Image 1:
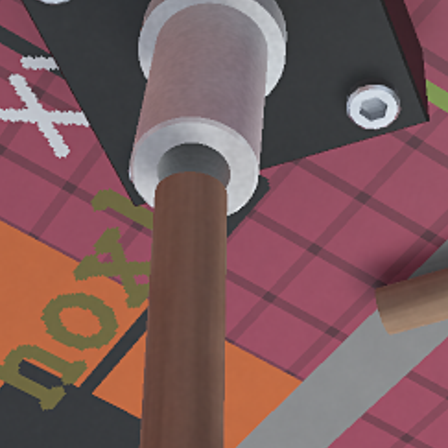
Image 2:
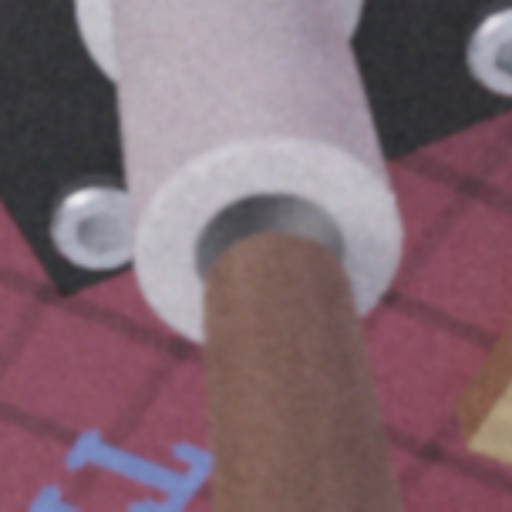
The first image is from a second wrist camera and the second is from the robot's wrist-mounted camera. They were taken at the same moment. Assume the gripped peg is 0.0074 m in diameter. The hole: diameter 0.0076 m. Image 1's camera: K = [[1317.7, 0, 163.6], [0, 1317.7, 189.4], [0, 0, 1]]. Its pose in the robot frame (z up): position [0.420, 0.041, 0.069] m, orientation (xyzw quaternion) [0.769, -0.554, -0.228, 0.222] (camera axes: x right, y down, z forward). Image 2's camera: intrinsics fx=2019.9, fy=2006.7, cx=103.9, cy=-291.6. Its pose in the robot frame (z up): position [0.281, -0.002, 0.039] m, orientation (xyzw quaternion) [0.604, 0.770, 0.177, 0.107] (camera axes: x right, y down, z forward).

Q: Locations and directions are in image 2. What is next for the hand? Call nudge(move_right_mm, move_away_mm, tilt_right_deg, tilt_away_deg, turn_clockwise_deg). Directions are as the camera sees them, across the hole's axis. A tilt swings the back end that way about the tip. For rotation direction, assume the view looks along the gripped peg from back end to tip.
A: nudge(0.0, 0.0, 1, 15, 0)
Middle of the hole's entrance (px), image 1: (193, 173)
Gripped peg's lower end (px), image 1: (190, 195)
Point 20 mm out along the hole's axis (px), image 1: (174, 301)
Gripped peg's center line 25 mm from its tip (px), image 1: (182, 412)
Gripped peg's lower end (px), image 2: (278, 303)
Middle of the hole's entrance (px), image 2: (269, 253)
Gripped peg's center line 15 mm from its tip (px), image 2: (301, 471)
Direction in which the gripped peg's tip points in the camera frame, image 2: [0.02, -0.17, 0.99]
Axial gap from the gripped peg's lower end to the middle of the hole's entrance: 3.7 mm
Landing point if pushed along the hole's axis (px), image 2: (268, 253)
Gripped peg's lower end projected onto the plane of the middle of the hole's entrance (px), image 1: (194, 173)

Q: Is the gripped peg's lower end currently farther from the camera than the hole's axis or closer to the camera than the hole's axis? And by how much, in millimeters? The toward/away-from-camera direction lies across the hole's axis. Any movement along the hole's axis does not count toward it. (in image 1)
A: 0.0 mm

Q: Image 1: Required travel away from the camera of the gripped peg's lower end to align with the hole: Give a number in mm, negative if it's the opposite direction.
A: 0.0
